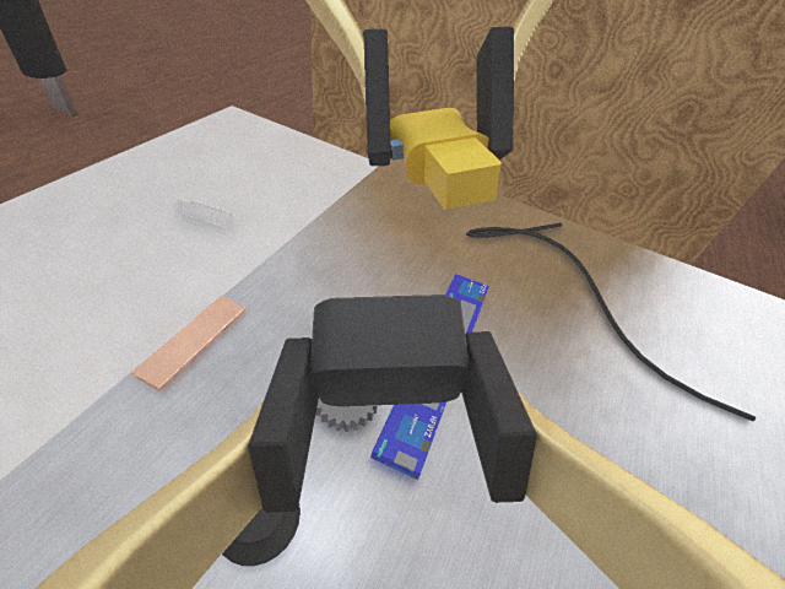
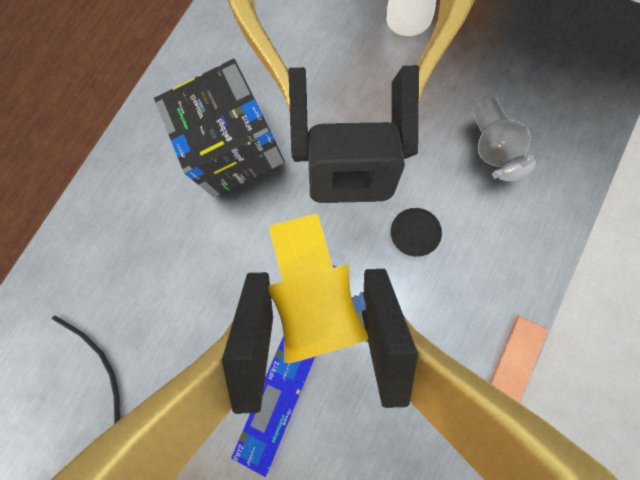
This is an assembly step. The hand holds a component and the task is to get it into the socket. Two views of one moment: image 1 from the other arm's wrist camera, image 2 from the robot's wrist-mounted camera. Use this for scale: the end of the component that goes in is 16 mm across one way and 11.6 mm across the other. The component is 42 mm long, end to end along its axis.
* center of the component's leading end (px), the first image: (473, 187)
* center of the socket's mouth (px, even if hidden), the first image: (391, 317)
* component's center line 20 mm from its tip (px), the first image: (447, 157)
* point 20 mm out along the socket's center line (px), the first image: (389, 258)
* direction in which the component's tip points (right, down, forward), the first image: [0.27, 0.66, -0.71]
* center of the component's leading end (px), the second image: (293, 223)
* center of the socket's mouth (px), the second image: (352, 180)
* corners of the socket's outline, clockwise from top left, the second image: (333, 171), (375, 170), (370, 188), (331, 189)
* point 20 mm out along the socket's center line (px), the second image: (356, 221)
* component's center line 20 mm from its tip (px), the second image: (309, 281)
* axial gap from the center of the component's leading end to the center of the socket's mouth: 30.0 mm
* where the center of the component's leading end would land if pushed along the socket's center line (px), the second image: (293, 151)
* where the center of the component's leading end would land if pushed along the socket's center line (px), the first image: (489, 278)

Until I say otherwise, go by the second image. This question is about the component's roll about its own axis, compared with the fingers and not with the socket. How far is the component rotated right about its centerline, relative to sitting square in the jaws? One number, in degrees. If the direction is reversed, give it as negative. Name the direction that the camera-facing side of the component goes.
2.0

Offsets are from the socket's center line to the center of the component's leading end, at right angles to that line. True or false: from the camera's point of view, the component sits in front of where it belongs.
True

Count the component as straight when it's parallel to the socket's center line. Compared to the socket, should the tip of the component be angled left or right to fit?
Right.

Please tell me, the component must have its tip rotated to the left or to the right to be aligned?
To the right.

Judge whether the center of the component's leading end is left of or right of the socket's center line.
left

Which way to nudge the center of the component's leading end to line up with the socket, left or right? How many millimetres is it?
22.8 mm right

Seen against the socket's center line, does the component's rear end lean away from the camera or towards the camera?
away

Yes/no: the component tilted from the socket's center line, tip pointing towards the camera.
yes

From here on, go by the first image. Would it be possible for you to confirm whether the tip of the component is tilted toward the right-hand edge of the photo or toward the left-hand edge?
It is tilted toward the right-hand edge.

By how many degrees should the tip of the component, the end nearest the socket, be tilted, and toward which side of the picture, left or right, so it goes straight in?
15.7° to the left
